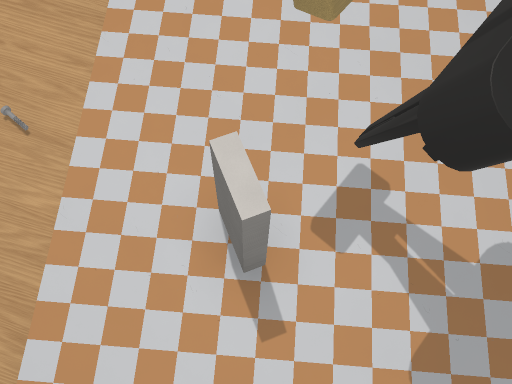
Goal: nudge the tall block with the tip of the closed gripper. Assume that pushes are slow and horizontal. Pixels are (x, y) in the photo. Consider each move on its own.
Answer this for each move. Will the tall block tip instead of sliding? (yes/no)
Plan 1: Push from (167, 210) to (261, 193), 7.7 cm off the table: yes
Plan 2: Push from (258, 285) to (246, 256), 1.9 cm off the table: no
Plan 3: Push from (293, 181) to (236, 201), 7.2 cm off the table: yes
